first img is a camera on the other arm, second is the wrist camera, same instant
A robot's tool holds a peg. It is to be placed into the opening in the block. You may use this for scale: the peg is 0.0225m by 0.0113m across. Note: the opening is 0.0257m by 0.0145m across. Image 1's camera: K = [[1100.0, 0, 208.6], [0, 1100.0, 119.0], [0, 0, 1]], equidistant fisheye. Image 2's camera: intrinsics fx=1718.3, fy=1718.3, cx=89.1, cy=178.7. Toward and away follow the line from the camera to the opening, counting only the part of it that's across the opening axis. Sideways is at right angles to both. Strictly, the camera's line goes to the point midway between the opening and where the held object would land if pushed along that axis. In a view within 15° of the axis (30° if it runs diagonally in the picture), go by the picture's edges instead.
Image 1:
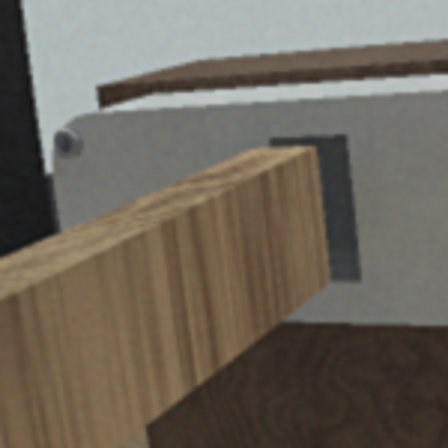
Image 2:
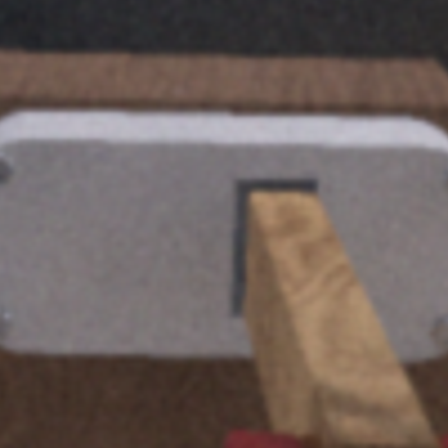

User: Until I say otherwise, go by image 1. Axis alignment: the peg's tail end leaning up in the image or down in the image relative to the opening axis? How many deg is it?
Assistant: 0°

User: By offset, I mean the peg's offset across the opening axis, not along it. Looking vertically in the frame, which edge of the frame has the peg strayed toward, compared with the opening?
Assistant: The top edge
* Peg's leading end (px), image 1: (291, 215)
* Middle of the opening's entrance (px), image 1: (315, 210)
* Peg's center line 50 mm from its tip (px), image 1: (127, 313)
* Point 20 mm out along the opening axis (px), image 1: (265, 241)
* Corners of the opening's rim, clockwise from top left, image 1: (268, 138), (347, 134), (362, 282), (285, 281)
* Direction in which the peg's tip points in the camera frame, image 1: [0.47, -0.17, 0.87]
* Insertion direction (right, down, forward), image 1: [0.47, -0.17, 0.87]
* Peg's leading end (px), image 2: (280, 257)
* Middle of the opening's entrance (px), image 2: (274, 249)
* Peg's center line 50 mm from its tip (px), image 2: (316, 359)
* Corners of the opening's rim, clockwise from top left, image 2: (236, 178), (318, 180), (311, 319), (230, 317)
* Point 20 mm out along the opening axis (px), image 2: (286, 284)
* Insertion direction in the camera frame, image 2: [0.00, -0.25, 0.97]
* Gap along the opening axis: 0.0096 m
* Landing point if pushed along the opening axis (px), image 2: (274, 241)
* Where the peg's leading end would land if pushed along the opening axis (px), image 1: (314, 201)
